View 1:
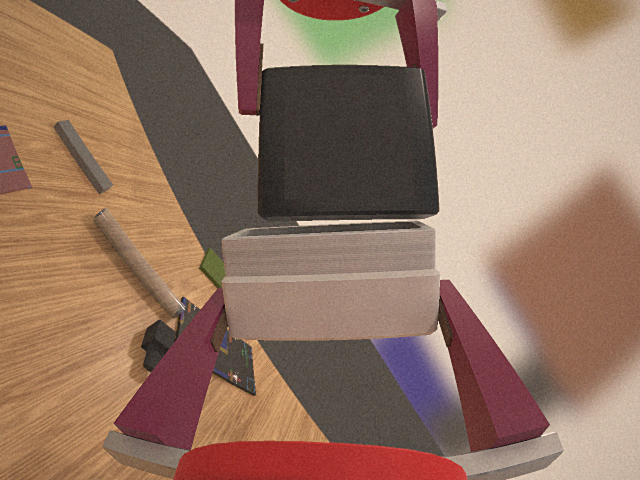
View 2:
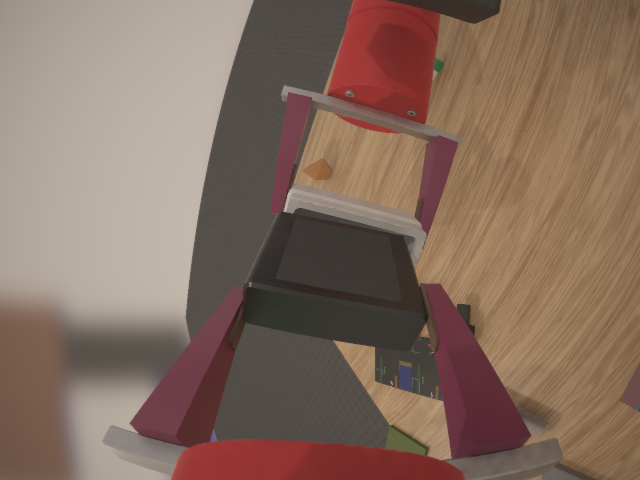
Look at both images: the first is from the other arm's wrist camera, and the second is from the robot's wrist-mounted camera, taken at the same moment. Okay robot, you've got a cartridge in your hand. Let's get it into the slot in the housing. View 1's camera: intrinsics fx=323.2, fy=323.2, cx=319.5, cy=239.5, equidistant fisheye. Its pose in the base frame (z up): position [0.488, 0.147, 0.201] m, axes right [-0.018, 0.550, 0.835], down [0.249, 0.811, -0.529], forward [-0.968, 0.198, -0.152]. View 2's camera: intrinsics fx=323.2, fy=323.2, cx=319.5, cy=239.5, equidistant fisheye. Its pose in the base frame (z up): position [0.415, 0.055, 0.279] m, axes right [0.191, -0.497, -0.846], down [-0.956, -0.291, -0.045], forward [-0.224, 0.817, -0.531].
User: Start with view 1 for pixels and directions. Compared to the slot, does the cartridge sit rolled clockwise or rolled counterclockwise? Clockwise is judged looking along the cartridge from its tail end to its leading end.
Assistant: counterclockwise
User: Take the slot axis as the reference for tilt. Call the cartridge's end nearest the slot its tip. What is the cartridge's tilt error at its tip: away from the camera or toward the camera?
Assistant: The tip is off by 11° toward the camera.
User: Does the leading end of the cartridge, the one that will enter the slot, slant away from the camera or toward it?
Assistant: toward
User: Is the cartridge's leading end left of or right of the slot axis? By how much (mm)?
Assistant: right, 6.9 mm
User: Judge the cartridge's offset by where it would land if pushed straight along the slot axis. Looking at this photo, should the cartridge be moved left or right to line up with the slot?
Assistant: It should be moved left.
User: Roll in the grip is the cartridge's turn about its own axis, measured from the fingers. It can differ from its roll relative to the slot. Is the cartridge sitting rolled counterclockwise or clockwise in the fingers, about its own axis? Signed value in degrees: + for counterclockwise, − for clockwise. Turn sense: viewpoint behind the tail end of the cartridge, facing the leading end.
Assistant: -14
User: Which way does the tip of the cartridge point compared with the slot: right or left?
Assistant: Left
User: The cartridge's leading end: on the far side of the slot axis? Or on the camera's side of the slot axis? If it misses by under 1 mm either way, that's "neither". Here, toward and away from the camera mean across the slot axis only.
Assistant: neither
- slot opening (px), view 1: (328, 228)
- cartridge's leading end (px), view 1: (348, 217)
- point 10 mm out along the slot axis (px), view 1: (326, 198)
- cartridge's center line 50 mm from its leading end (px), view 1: (343, 81)
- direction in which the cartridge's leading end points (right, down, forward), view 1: [0.02, 1.00, -0.04]
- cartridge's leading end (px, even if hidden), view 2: (338, 239)
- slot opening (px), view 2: (353, 241)
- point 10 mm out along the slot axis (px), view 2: (355, 249)
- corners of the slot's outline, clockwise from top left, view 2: (294, 206), (418, 238), (405, 274), (285, 245)
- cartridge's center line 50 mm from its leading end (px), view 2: (333, 318)
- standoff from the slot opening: 3.2 mm
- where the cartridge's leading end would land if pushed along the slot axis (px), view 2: (338, 237)
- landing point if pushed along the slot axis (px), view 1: (349, 227)
